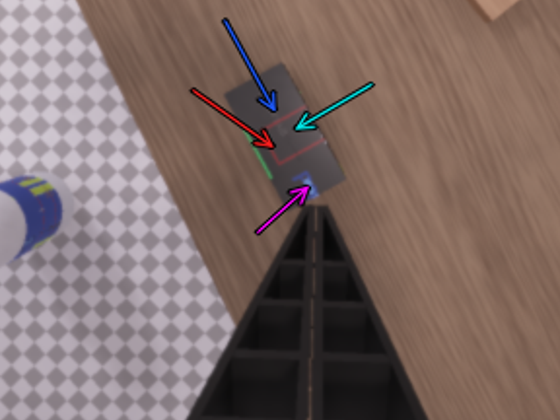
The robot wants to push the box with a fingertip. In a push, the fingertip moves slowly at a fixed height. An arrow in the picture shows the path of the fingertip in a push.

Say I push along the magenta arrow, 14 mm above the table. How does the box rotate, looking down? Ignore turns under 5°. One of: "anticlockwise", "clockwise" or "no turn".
anticlockwise
